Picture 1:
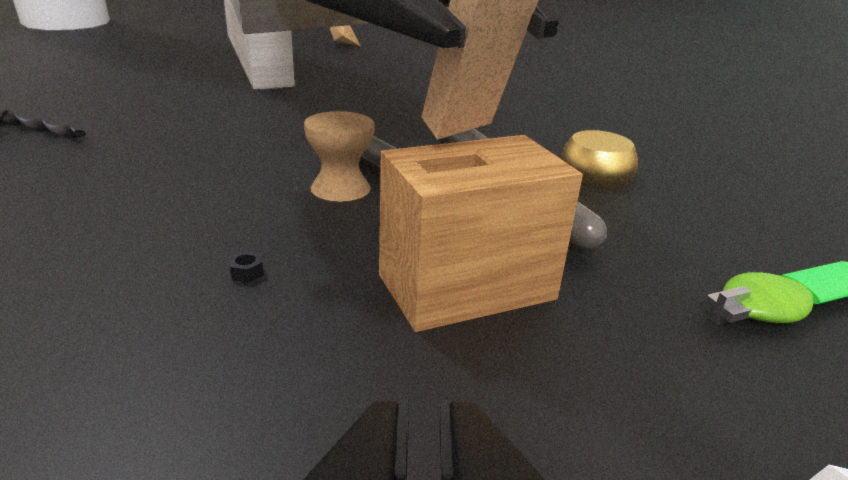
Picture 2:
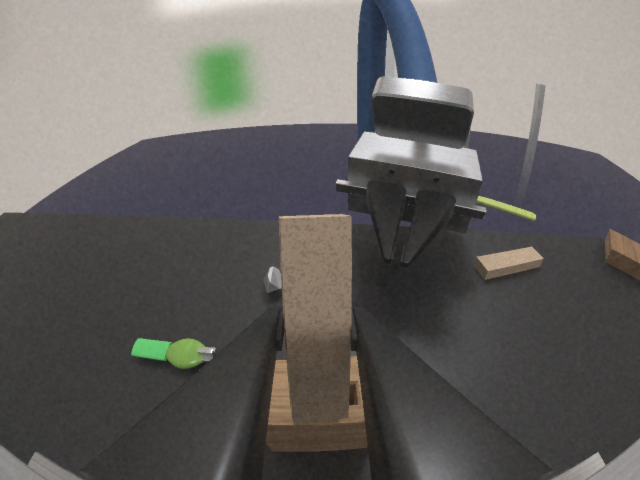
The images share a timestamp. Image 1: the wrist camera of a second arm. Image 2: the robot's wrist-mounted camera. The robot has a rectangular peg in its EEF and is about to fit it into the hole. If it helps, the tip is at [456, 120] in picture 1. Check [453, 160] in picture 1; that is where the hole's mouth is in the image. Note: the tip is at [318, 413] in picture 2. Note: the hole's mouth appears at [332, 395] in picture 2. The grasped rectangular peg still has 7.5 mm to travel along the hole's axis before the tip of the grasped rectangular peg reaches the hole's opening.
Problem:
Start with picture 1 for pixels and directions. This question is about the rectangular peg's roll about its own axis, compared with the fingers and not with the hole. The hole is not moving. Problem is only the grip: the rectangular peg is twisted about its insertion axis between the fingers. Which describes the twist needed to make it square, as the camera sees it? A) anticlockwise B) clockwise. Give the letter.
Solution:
B

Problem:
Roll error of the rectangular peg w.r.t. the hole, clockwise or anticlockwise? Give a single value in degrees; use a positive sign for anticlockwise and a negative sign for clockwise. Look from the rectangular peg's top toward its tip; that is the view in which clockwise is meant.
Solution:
9.9

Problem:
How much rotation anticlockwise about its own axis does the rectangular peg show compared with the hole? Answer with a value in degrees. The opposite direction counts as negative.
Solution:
9.9
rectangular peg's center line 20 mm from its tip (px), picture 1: [473, 65]

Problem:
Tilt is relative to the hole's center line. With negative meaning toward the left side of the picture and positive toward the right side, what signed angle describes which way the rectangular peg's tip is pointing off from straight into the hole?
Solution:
-9.6°

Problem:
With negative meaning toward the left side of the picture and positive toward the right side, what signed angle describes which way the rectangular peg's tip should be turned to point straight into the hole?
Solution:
+9.6°
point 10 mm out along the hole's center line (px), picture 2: [332, 383]
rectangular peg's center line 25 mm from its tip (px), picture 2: [317, 354]
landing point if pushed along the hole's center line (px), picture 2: [319, 420]
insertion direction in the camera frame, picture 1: [-0.05, 0.86, 0.51]
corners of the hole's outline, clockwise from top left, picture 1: [415, 157], [475, 150], [491, 163], [429, 171]
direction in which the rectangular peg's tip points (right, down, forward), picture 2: [0.02, 0.99, 0.12]
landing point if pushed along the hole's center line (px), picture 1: [454, 144]

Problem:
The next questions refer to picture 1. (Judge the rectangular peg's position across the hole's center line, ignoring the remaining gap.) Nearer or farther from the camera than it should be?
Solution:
farther

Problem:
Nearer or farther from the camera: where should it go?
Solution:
nearer

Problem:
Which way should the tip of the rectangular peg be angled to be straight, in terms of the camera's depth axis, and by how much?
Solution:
Toward the camera, 24.5°

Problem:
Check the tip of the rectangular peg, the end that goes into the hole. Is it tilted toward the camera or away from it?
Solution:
Away from it
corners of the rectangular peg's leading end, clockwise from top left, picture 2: [290, 408], [341, 401], [348, 417], [293, 425]
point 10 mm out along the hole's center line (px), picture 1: [456, 126]

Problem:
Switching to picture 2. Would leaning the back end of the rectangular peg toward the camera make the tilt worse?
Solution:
No

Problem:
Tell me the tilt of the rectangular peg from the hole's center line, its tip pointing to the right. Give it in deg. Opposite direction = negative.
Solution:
-2.9
